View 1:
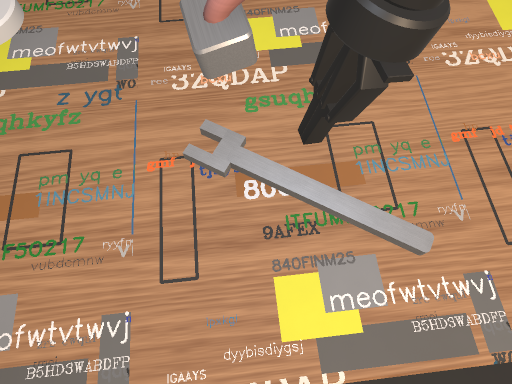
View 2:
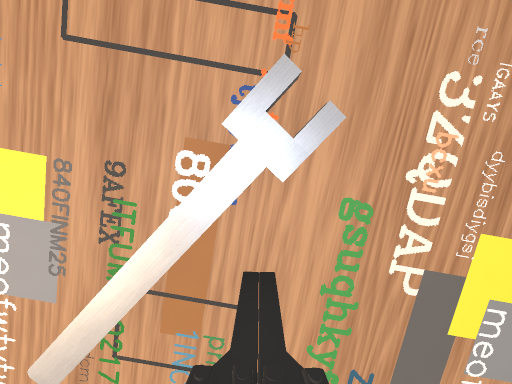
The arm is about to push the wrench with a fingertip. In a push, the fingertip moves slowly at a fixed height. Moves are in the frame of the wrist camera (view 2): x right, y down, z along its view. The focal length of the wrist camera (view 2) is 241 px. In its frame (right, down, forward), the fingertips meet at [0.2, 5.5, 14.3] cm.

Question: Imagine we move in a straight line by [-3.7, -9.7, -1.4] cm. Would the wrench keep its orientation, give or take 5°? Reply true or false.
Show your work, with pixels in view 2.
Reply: The push goes from [258, 285] to [189, 113].
In view 2, it goes mostly up.
The center of mass is at [178, 233].
The push's line passes right of the center of mass.
Pushing up, right of the center of mass, turns it counterclockwise.
Answer: false

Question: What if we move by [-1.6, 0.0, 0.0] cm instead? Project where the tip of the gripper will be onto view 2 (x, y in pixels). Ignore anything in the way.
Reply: [231, 286]
